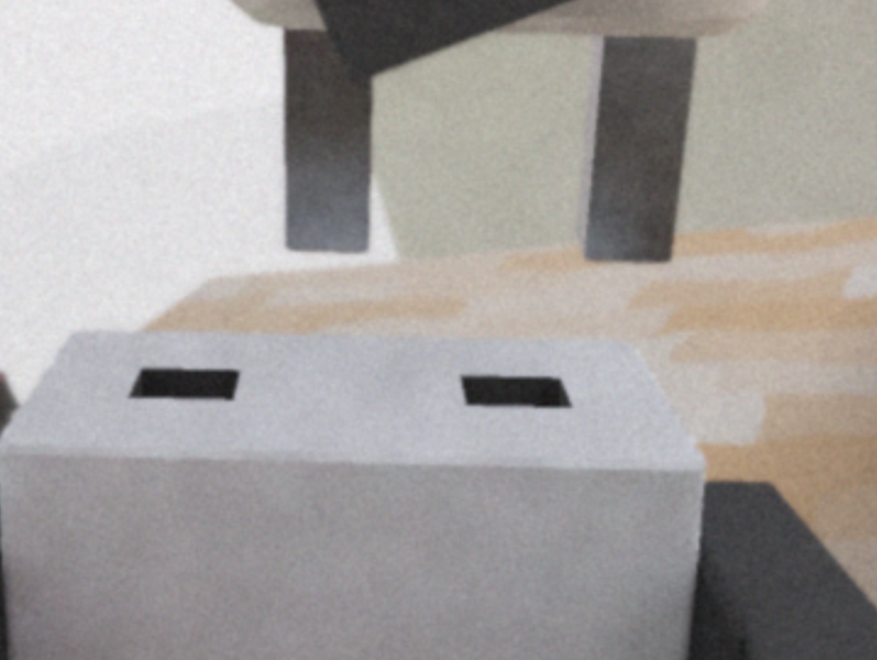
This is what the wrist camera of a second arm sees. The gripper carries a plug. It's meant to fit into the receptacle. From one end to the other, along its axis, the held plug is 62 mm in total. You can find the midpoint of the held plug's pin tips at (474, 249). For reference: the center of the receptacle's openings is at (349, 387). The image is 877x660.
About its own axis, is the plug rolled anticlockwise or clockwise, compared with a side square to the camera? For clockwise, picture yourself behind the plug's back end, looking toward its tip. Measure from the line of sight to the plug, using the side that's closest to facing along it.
Anticlockwise
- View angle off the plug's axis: 64°
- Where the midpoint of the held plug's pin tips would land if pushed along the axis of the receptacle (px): (470, 326)
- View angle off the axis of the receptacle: 64°
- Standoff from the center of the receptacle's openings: 6 mm

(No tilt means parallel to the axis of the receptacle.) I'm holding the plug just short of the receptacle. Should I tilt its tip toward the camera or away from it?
Toward the camera.

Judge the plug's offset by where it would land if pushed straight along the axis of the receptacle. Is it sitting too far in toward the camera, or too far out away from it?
Too far out away from it

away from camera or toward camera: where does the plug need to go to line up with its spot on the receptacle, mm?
toward camera, 12 mm

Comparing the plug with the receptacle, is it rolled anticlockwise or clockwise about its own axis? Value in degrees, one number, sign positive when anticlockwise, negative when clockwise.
-2

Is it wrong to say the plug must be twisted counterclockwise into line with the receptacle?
No
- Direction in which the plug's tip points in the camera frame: [0.00, 0.94, 0.33]
